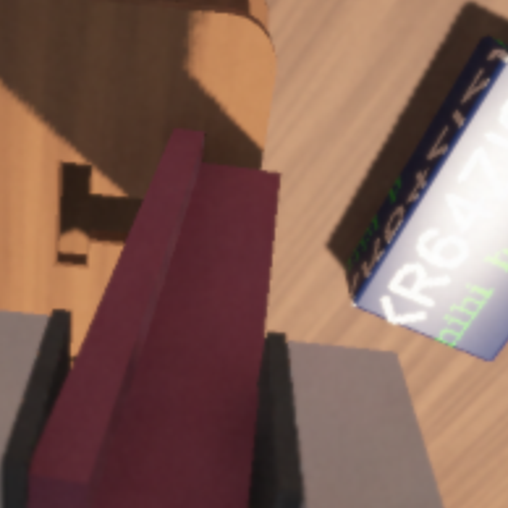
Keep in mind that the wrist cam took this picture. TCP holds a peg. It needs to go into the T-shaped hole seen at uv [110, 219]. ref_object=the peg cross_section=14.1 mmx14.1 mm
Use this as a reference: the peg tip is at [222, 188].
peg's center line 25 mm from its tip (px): [203, 270]
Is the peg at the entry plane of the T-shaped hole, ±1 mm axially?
yes
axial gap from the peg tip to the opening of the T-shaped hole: 0.8 mm
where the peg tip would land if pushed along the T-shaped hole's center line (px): [223, 186]
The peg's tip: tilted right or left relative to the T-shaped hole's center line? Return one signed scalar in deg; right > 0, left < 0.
5
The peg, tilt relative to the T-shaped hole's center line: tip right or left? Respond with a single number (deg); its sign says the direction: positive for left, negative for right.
-5
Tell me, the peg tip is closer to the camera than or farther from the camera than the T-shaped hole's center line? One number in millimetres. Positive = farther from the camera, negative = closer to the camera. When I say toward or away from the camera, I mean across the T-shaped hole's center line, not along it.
-6.9
